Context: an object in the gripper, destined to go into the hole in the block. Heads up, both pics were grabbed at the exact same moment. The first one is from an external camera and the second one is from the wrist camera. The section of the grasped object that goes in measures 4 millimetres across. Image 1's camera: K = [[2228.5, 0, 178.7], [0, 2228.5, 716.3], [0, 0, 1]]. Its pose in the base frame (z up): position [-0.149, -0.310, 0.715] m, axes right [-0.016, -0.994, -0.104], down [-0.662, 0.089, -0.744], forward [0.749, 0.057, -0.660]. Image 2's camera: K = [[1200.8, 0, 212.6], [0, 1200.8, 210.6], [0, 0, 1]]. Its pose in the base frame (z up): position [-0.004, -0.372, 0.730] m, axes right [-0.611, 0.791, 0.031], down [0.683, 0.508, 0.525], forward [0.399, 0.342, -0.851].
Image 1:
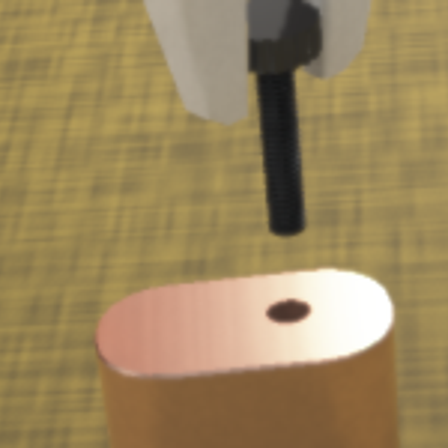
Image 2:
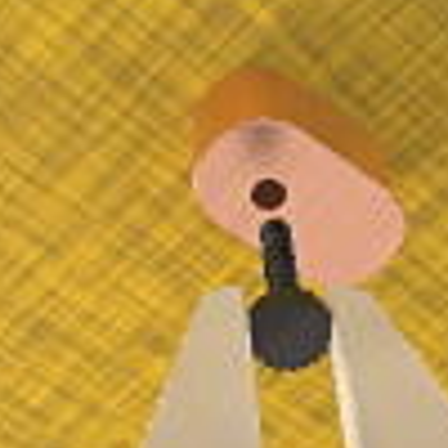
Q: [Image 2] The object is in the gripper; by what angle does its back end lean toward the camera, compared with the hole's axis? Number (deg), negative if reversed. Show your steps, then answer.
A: If it were straight, the object would be seen about 33° from end-on
It's seen about 33° from end-on
Its back end leans 33 - 33 = 0°
Answer: 0
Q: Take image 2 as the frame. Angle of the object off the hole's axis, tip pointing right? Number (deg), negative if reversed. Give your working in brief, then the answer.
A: Tip at x=275, y=229
20 mm back along its center line: x=288, y=324
If it were straight, that would be at x=288, y=324
The difference has a component of 0.0 px left
At about 8.83 px/mm, that's 0.0 / 8.83 = 0.0 mm
Its back end leans asin(0.0 / 20) = 0° that way
Answer: 0
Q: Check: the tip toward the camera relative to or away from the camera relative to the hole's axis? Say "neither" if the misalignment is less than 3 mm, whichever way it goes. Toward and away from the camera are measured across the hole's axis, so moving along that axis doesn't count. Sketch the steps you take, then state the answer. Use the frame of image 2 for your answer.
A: Image 2: tip at x=275, y=229, hole at x=269, y=194
Image 1: tip at x=287, y=228, hole at x=289, y=311
Let g be the gap along the axis, d the offset away from image 2's camera, and s the offset to the right in image 2
s ≈ 0.2 mm
In image 2 it looks 4.5 mm out along the axis: 0.52 g + 0.86 d = 4.5
In image 1 it looks 8.3 mm out along the axis: 0.85 g + 0.36 d - 0.38 s = 8.3
Solving: g = 10.3 mm, d = -1.0 mm
Answer: neither
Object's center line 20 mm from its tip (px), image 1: x=272, y=43
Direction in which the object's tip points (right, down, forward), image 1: [0.10, 0.74, 0.66]
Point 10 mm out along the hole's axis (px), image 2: x=274, y=235
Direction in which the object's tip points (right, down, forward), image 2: [-0.03, -0.52, 0.85]
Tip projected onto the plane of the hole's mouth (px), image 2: x=269, y=189
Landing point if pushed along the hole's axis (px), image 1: x=294, y=314
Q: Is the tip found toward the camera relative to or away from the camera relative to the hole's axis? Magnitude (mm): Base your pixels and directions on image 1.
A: Toward, 0.7 mm
